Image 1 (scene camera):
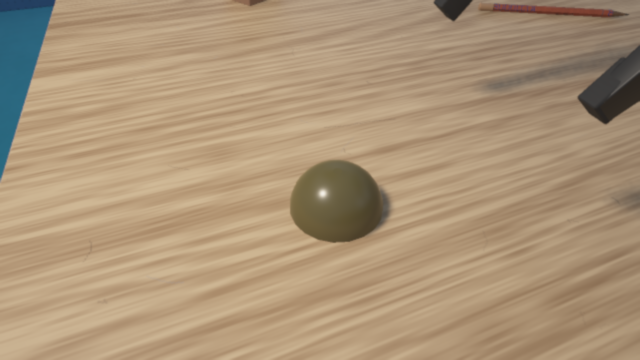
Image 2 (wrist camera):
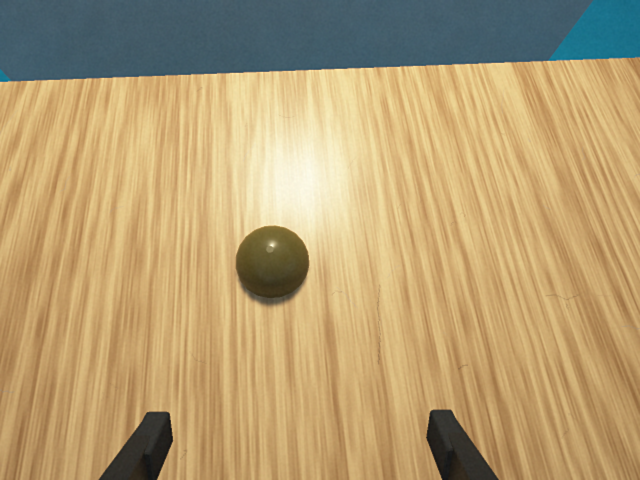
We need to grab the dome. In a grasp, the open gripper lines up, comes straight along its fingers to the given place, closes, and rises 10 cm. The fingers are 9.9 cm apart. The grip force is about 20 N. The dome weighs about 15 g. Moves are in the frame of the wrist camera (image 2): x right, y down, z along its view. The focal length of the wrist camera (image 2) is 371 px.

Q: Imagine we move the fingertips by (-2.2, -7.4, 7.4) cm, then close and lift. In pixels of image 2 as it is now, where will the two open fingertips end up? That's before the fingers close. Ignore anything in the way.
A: (185, 235) and (355, 237)

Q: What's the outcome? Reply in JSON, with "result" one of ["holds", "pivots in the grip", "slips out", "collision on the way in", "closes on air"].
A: {"result": "slips out"}
